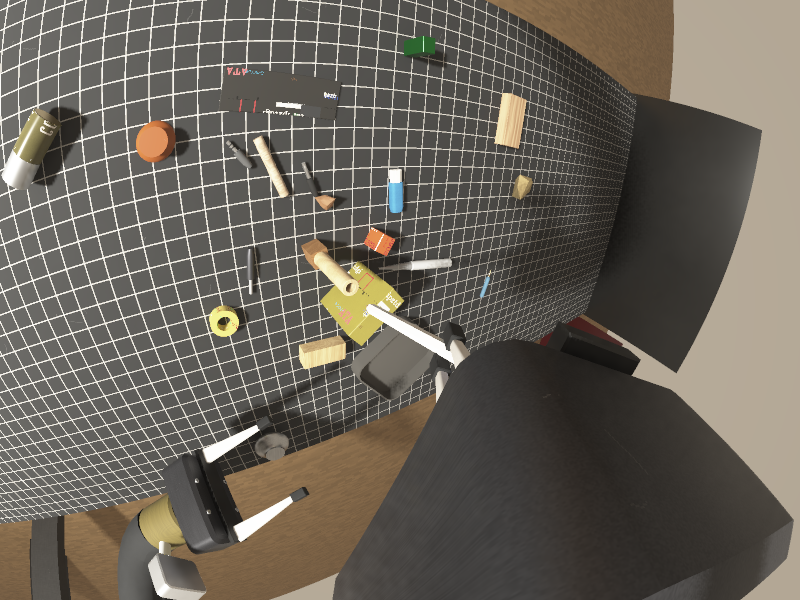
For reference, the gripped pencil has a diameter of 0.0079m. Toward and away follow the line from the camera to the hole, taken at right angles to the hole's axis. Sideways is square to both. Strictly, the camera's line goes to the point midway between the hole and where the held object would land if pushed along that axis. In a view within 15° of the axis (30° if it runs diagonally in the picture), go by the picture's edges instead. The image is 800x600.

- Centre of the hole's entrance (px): [350, 287]
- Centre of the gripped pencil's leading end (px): [366, 305]
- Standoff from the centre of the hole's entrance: 33.4 mm
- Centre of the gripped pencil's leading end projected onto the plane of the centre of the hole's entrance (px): [347, 287]
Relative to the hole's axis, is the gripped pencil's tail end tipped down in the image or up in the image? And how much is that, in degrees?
Up, 6°
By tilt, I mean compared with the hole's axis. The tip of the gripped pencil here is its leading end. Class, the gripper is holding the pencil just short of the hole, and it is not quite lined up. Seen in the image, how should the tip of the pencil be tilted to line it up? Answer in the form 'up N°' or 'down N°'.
up 6°
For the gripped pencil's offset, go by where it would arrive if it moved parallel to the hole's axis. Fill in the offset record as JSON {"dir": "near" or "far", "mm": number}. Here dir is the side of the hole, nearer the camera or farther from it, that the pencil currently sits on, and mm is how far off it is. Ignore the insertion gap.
{"dir": "near", "mm": 2.7}
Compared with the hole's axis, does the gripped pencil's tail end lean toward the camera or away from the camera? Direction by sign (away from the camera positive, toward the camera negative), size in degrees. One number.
-18
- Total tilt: 19°
